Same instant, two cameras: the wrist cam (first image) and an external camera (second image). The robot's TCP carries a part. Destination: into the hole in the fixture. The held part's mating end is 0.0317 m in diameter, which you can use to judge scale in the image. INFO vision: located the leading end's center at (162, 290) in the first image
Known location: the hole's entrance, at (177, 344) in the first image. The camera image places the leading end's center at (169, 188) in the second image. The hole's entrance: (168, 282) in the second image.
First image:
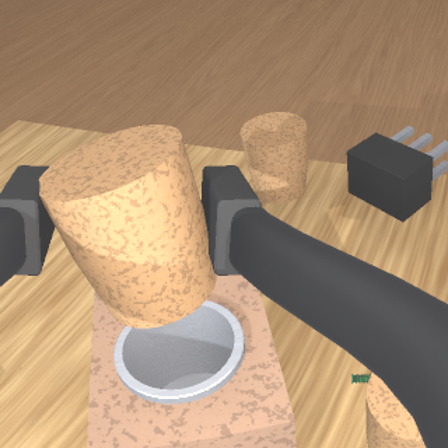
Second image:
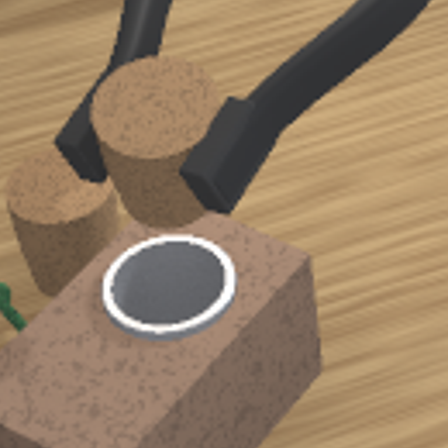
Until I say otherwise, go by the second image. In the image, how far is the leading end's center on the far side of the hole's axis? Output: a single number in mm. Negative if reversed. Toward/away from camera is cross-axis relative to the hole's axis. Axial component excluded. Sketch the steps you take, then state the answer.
The second image: leading end at (169, 188), hole at (168, 282)
The first image: leading end at (162, 290), hole at (177, 344)
Let g be the gap along the axis, d the offset away from the second image's camera, and s the offset to the right in the second image
s ≈ 4.4 mm
In the second image it looks 24.8 mm out along the axis: 0.7 g + 0.71 d = 24.8
In the first image it looks 13.6 mm out along the axis: 0.65 g - 0.61 d - 0.45 s = 13.6
Solving: g = 29.5 mm, d = 5.9 mm
Final answer: +5.9
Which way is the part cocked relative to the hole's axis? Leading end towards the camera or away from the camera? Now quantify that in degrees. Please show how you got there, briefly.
Leading end at (169, 188)
30 mm back along its center line: (158, 122)
If it were straight, that would be at (157, 106)
The difference has a component of 14.1 px towards the camera
At about 2.48 px/mm, that's 14.1 / 2.48 = 5.7 mm
Its top leans asin(5.7 / 30) = 11° that way, so its leading end points away from the camera
Final answer: 11 degrees away
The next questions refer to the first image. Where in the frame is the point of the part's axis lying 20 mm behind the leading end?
(134, 223)
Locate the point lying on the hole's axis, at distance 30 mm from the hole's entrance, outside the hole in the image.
(156, 270)
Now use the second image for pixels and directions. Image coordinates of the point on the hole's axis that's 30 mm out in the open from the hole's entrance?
(155, 204)
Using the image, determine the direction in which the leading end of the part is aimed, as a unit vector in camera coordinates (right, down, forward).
[0.02, 0.68, 0.73]
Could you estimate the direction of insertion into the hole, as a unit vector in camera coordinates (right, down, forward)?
[0.05, 0.81, 0.59]
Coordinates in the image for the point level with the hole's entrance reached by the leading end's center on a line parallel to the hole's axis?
(181, 264)
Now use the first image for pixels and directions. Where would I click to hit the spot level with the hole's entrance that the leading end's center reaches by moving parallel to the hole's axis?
(183, 363)
